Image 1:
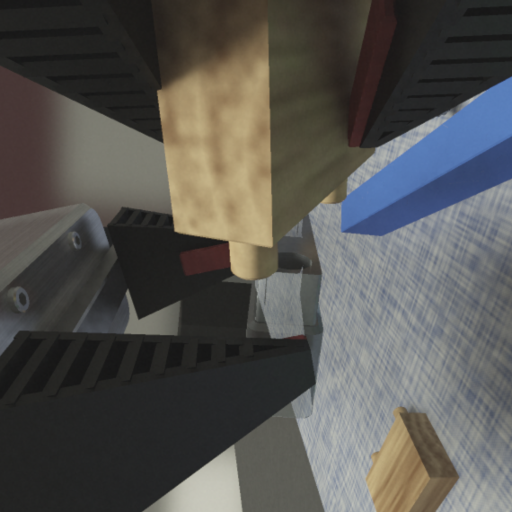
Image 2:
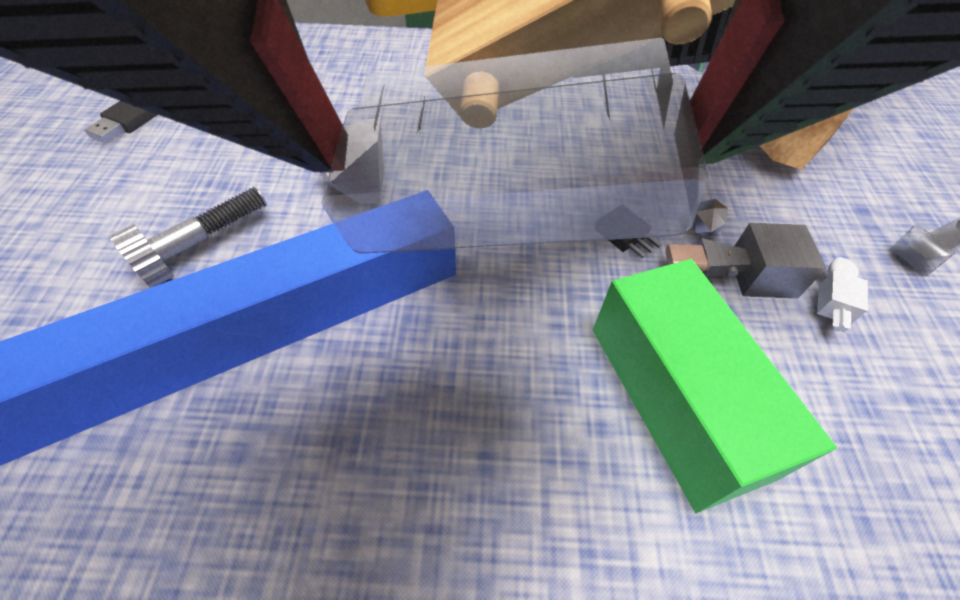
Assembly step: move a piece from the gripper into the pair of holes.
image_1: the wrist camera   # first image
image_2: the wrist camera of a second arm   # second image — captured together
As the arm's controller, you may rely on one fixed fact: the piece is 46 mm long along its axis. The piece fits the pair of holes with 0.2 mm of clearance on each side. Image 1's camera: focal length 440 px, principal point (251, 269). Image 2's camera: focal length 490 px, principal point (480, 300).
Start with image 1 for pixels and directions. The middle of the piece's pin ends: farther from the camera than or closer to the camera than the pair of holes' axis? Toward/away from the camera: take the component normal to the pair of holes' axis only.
closer
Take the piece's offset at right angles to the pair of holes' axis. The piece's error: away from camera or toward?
Toward the camera.
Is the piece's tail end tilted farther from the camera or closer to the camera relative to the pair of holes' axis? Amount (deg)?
3° closer
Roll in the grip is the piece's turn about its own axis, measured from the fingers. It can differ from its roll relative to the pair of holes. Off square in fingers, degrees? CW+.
+23°
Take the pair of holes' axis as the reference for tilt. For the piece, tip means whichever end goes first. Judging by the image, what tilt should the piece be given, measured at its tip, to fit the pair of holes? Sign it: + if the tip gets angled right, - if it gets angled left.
-5°
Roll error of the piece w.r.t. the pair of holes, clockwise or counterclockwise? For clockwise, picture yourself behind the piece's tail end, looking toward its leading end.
clockwise
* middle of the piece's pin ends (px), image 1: (299, 228)
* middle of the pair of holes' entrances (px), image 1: (287, 225)
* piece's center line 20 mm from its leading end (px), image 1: (299, 123)
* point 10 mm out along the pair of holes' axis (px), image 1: (291, 181)
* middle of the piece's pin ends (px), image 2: (569, 76)
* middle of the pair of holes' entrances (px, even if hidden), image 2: (510, 84)
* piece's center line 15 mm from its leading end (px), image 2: (570, 21)
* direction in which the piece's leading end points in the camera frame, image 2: [-0.08, 0.91, -0.42]
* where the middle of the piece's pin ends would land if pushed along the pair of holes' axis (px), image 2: (570, 87)
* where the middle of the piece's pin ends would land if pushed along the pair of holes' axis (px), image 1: (297, 242)
